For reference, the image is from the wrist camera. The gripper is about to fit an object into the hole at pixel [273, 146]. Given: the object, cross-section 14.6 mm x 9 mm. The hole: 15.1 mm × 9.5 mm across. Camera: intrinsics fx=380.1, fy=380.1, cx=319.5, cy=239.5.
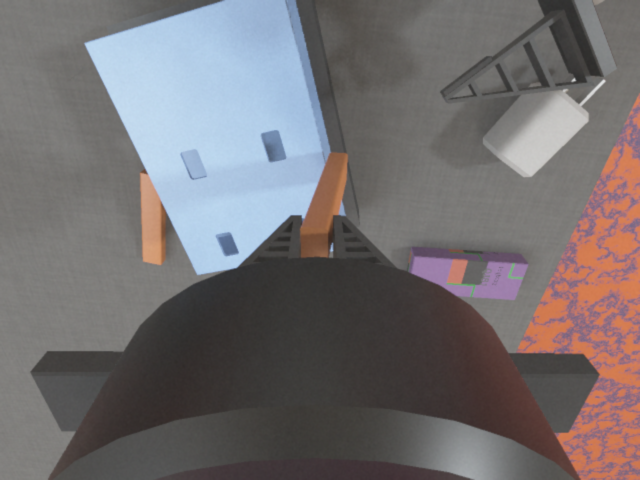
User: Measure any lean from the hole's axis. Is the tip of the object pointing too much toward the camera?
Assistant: Yes
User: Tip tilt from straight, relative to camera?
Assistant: 2° toward the camera.
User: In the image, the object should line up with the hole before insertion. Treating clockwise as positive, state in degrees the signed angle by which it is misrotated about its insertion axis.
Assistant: +14°
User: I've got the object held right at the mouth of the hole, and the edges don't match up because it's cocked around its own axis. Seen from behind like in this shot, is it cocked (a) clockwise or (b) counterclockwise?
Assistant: a
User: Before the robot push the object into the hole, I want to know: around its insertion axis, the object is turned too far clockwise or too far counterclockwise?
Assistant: Too far clockwise
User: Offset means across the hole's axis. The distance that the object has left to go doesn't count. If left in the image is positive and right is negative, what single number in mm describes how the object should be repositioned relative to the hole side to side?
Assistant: +32.9 mm
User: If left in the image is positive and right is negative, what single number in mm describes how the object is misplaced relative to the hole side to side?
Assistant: -32.9 mm
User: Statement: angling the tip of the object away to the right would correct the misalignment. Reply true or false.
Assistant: false
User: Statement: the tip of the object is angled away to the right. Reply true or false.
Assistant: true
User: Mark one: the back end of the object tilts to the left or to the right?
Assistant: left
